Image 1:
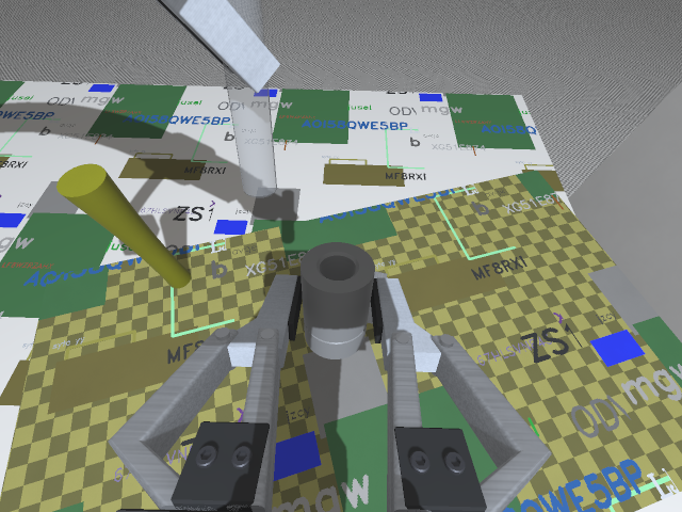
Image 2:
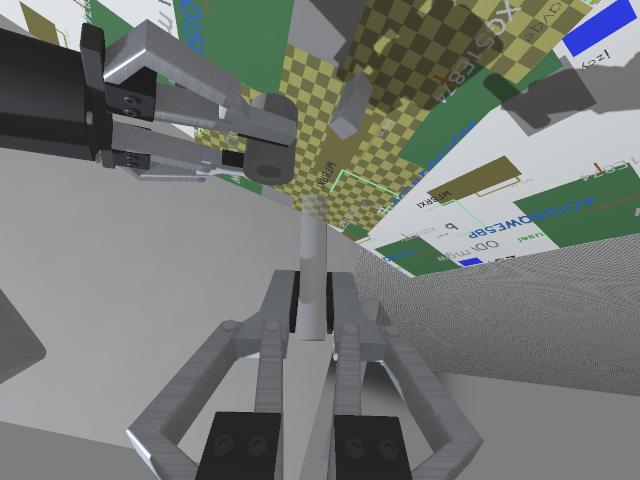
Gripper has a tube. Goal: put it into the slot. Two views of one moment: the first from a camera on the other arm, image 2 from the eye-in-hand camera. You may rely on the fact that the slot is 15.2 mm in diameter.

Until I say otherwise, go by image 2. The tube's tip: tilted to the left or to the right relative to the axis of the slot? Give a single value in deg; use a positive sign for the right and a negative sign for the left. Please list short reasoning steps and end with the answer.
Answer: Tip at [314, 197]
50 mm back along its center line: [312, 295]
If it were straight, that would be at [310, 295]
The difference has a component of 2.5 px to the right
At about 2.14 px/mm, that's 2.5 / 2.14 = 1.2 mm
Its back end leans asin(1.2 / 50) = 1° that way, so its tip points to the left
Final answer: -1
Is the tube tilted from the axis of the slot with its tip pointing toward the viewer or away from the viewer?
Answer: toward
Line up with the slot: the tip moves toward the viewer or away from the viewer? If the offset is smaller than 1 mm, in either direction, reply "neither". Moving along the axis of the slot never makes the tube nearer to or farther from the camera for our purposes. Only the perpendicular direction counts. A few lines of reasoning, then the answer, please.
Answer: Image 2: tip at [314, 197], slot at [268, 173]
Image 1: tip at [260, 190], slot at [337, 265]
Let g be the gap along the axis, d the offset away from image 2's camera, and s the offset to the right in image 2
s ≈ 26.4 mm
In image 2 it looks 8.9 mm out along the axis: 0.87 g + 0.5 d - 0.04 s = 8.9
In image 1 it looks -31.5 mm across the axis (right is positive): 0.91 d - 0.41 s = -31.5
Solving: g = 24.5 mm, d = -22.7 mm
Final answer: away
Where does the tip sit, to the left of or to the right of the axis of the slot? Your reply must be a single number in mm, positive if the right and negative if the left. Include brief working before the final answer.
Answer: Tip at [314, 197], slot at [268, 173]
Gap along the axis ≈ 24.5 mm
Pushed straight in, it lands at [316, 156]
Its miss has a component of 46.3 px to the right
Scale that way ≈ 1.75 px/mm
Offset = 46.3 / 1.75 = 26.5 mm
Final answer: 26.5
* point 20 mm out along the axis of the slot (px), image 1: [339, 225]
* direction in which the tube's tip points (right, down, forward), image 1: [-0.05, 0.77, 0.63]
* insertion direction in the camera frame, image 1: [-0.04, 0.75, 0.66]
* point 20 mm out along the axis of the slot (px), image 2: [265, 203]
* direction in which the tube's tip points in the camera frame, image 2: [0.01, -0.96, 0.28]
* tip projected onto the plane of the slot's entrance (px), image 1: [268, 240]
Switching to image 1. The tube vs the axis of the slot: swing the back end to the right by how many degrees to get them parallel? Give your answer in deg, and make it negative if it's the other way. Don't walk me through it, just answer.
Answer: -1
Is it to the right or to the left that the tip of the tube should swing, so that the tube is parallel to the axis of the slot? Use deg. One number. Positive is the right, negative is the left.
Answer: 1
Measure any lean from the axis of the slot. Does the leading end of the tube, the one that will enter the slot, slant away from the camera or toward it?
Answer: toward
